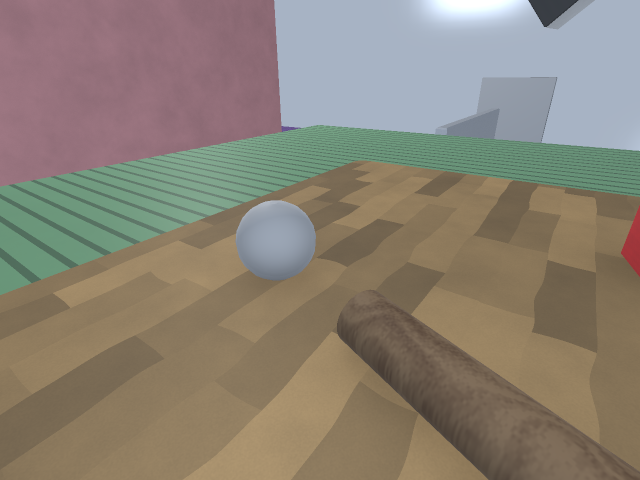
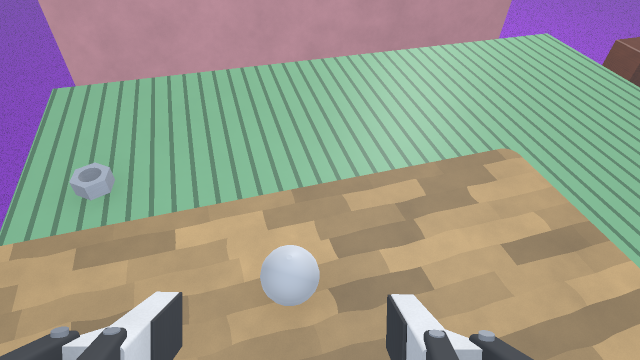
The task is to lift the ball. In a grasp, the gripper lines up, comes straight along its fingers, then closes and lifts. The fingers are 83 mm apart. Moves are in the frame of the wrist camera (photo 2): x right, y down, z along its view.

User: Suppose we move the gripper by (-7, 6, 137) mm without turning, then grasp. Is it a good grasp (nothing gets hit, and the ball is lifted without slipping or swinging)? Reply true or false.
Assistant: true
